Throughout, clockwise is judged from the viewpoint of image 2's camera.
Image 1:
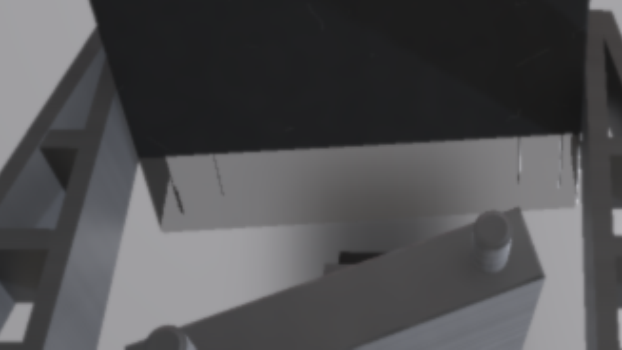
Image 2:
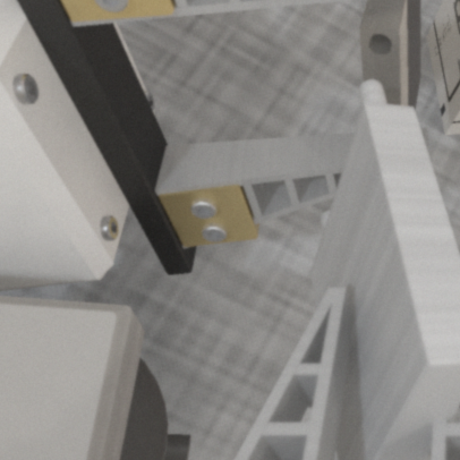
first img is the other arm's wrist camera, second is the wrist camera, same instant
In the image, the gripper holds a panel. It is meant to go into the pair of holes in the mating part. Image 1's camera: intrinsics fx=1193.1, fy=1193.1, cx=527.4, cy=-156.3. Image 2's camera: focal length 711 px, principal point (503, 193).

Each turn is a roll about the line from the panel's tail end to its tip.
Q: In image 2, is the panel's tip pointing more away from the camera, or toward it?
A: Away

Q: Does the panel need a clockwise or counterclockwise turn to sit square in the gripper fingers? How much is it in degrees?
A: Counterclockwise, 20 degrees
